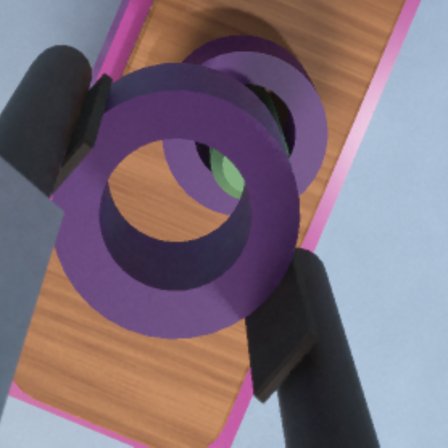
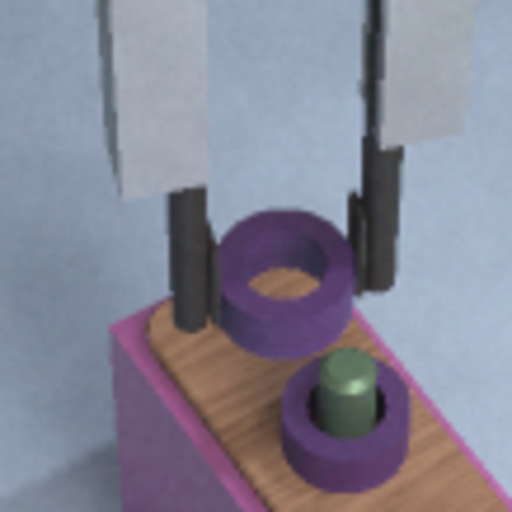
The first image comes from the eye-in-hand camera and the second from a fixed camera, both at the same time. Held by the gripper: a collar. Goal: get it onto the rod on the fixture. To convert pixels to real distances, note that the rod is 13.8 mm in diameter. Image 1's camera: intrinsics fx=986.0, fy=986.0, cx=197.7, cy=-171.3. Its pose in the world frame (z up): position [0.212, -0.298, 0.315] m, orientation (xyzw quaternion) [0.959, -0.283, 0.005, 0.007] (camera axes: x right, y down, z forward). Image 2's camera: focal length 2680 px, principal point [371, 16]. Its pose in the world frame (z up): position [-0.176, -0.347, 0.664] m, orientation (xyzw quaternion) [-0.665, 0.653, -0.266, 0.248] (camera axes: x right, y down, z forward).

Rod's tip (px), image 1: [251, 165]
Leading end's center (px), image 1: [176, 173]
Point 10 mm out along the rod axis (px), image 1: [255, 186]
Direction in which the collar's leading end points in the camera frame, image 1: [-0.01, -0.01, 1.00]
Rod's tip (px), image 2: [348, 365]
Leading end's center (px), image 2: [283, 303]
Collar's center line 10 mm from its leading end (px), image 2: [284, 276]
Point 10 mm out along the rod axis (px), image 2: [349, 340]
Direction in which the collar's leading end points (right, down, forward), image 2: [-0.03, 0.68, 0.74]
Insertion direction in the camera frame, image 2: [-0.03, 0.68, 0.74]
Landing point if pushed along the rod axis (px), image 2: [283, 382]
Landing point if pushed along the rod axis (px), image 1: [177, 108]
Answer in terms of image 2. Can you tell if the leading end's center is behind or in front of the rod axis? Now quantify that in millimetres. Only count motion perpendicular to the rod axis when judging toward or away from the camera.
In front, 5.2 mm
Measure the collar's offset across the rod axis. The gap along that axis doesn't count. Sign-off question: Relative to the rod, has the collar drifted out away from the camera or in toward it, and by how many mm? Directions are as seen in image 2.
In toward the camera, 5.2 mm
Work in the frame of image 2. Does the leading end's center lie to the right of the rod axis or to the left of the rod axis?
Left
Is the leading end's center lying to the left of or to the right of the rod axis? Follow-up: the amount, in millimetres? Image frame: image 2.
Left, 15.1 mm
